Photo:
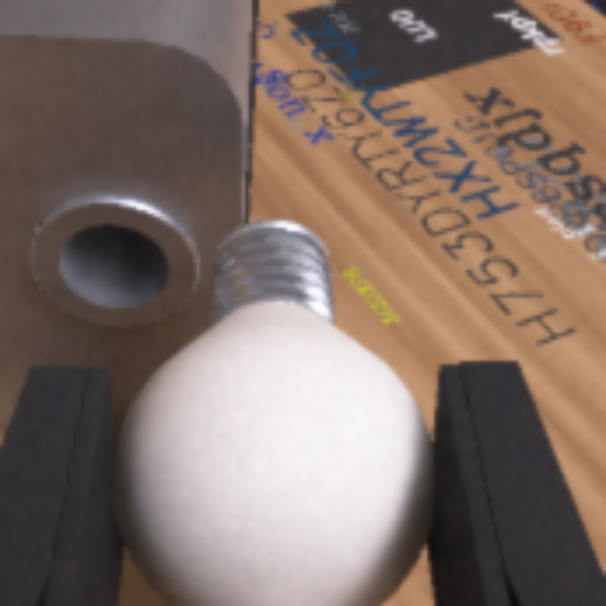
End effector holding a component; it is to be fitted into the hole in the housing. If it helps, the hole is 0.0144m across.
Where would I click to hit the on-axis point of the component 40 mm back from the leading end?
[275, 546]
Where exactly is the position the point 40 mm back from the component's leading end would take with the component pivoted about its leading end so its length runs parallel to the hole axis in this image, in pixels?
[263, 544]
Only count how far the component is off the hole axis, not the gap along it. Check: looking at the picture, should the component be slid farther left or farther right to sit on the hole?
Farther left
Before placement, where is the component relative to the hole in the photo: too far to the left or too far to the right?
It's too far to the right.
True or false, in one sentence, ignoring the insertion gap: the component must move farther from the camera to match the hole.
True, it must move farther from the camera.
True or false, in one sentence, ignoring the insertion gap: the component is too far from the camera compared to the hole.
False, it is not too far from the camera.
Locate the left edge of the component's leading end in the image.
[214, 258]
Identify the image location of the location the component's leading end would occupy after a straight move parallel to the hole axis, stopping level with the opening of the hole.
[274, 194]
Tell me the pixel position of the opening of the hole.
[114, 267]
